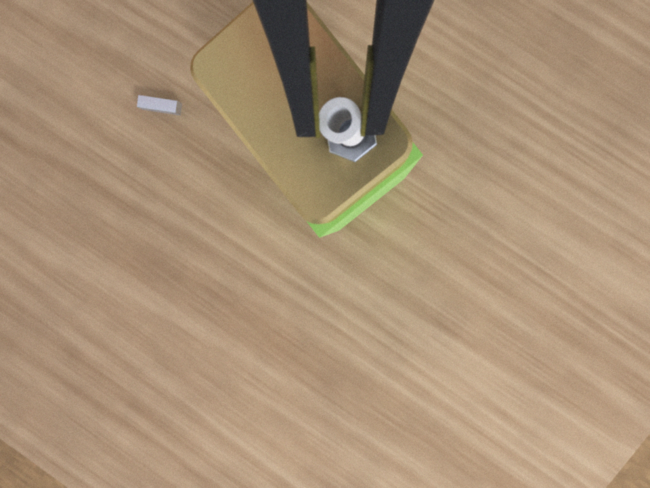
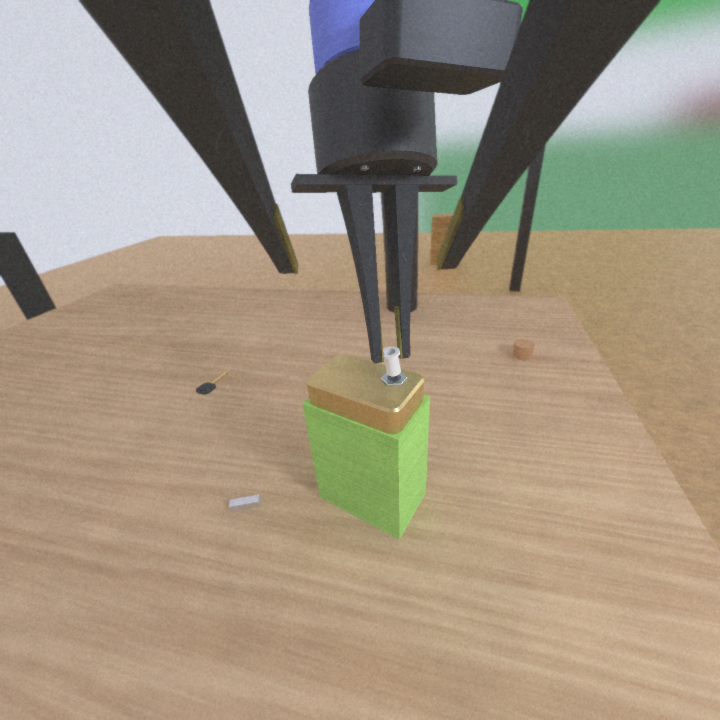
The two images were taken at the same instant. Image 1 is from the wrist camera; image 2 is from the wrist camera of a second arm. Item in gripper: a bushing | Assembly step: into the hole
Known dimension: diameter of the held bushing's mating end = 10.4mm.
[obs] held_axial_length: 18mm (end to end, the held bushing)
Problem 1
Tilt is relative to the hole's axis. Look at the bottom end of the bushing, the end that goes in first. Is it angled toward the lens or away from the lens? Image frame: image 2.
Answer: away
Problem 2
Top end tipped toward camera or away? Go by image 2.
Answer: toward
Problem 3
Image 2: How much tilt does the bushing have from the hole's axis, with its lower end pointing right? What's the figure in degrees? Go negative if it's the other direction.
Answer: 8
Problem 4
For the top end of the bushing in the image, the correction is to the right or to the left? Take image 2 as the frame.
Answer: right
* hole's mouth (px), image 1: (350, 133)
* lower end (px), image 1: (350, 131)
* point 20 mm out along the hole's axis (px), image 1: (348, 122)
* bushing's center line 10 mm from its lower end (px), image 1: (344, 125)
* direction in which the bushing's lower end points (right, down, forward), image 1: [0.24, -0.06, 0.97]
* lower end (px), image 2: (393, 372)
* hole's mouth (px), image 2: (393, 377)
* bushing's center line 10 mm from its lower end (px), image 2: (391, 361)
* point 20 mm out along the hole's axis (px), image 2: (393, 354)
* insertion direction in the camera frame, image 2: [0.07, 0.85, 0.51]
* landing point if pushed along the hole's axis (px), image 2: (394, 377)
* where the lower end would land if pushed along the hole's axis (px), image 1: (351, 133)
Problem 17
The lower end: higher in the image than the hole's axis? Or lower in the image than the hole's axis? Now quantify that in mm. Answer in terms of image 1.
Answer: 0.1 mm higher
